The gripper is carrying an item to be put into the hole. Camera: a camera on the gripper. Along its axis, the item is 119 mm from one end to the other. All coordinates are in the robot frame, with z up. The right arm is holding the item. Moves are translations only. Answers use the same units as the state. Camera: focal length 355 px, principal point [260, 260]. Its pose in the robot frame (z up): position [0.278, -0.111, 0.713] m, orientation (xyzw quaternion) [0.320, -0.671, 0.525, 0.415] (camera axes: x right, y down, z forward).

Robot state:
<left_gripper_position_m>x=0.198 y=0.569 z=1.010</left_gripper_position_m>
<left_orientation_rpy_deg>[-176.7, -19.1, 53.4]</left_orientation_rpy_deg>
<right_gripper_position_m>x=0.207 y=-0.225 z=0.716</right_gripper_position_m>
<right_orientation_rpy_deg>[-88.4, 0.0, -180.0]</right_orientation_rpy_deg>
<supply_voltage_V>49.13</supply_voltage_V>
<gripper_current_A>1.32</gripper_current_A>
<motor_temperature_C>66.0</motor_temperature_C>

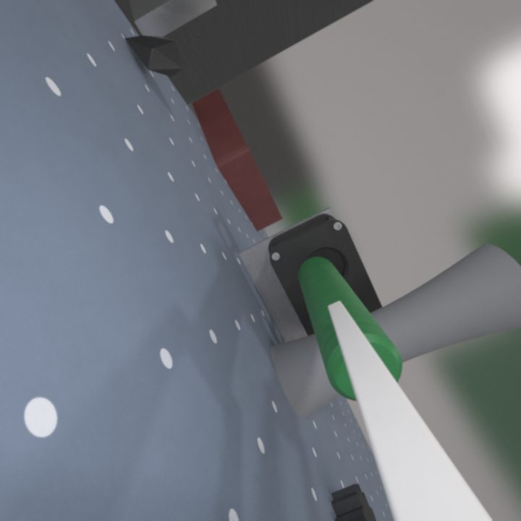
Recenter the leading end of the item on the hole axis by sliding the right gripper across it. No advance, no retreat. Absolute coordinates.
x=0.201 y=-0.225 z=0.723
